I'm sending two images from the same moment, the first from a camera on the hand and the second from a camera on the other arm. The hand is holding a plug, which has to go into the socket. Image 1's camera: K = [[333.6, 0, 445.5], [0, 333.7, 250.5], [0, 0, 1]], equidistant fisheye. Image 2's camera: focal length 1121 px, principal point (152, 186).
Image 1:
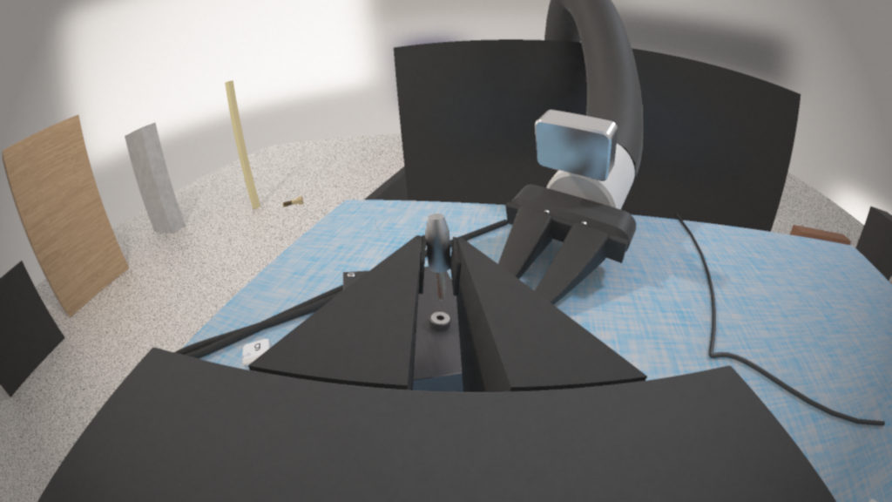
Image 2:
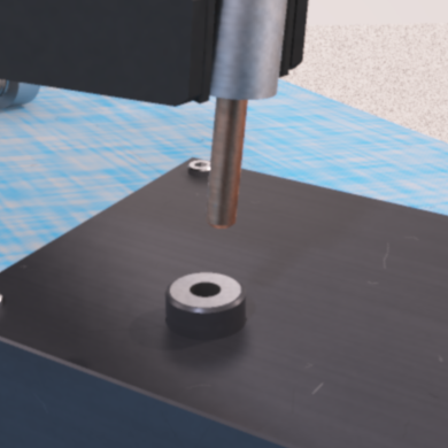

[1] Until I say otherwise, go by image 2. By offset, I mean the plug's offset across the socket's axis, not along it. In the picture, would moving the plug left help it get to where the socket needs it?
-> Yes
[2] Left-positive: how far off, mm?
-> -2.0 mm
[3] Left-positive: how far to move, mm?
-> 2.0 mm
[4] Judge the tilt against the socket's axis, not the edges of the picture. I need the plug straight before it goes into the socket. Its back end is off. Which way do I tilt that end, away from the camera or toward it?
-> Toward the camera.
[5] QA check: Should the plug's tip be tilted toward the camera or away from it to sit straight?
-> The tip should be tilted 5° away from the camera.
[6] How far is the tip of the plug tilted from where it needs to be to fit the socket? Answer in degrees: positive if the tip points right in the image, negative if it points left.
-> -6°
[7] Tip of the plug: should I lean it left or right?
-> Right.
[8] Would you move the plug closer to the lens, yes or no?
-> No
